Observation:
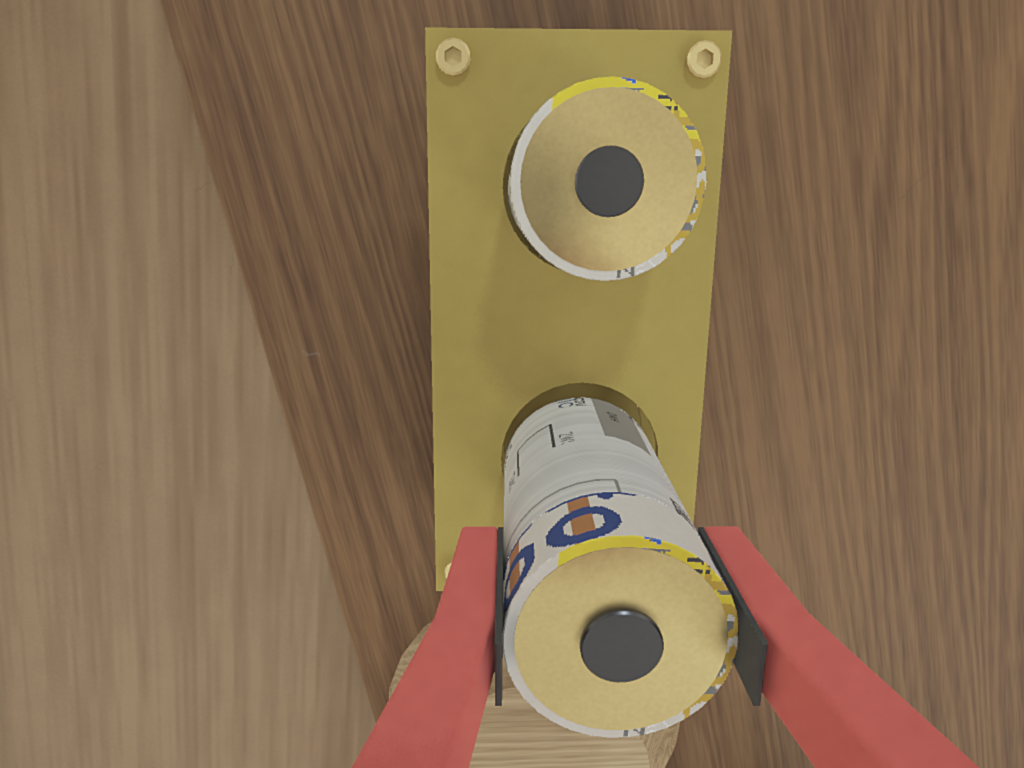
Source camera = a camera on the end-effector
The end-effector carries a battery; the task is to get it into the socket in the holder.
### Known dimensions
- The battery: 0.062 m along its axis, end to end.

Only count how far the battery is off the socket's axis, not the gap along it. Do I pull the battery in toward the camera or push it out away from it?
Pull it in toward the camera, 1 mm.
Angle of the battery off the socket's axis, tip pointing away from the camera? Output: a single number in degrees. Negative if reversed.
-2
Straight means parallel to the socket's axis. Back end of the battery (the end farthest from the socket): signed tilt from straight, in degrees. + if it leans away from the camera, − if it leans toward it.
2°
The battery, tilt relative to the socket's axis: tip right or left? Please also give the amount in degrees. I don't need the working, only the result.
right, 1 degree
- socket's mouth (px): (579, 458)
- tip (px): (578, 467)
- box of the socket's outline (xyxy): [501, 383, 658, 530]
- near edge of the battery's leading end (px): (558, 400)
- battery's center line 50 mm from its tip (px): (609, 597)
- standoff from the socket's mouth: 2 mm
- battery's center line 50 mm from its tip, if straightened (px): (612, 586)
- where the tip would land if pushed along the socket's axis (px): (577, 463)
